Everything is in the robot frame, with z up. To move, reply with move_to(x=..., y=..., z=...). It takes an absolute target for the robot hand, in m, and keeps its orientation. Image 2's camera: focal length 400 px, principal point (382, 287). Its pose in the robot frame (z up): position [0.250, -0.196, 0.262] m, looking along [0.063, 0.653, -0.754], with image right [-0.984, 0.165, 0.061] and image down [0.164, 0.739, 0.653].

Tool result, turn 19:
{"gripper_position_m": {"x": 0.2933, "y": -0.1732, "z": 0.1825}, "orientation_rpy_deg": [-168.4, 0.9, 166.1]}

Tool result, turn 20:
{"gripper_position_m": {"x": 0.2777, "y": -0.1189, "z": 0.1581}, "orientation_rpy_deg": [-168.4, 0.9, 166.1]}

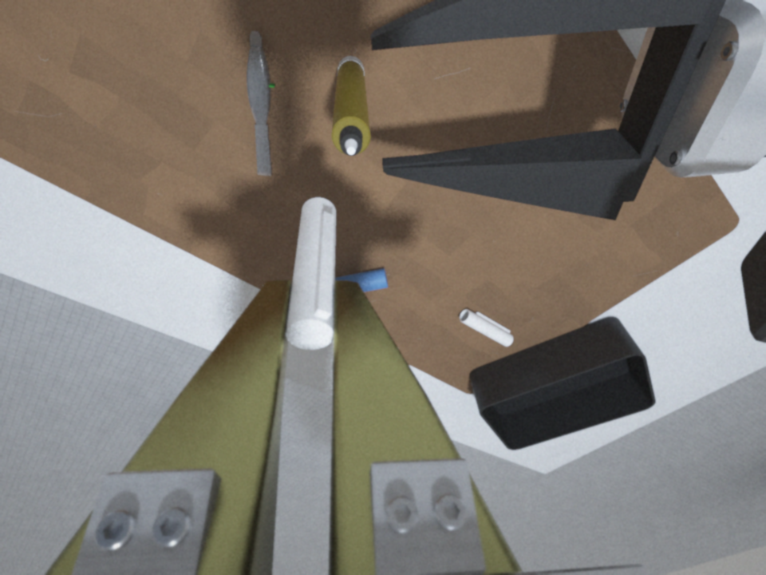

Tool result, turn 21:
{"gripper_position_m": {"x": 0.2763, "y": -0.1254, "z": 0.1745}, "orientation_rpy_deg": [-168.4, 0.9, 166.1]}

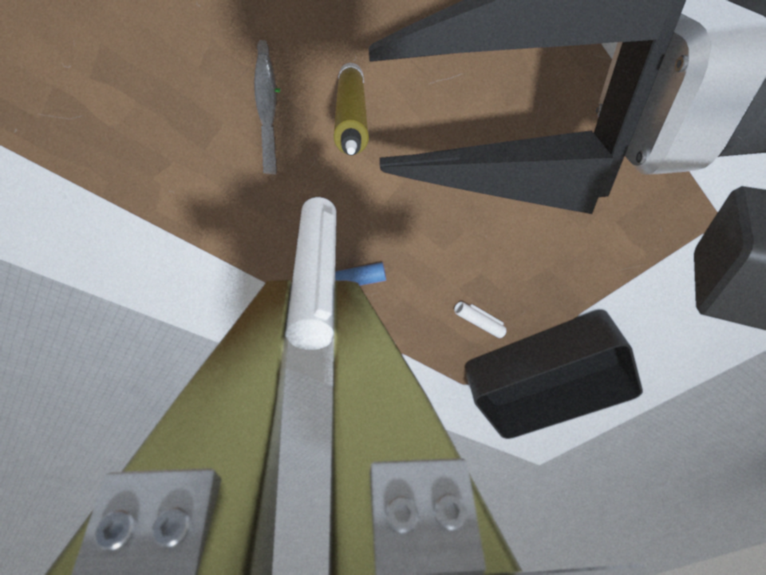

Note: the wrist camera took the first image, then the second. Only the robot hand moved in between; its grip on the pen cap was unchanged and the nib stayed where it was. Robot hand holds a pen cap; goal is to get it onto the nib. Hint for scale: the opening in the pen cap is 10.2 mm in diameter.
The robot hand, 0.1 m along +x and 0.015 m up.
move_to(x=0.3763, y=-0.1254, z=0.1895)
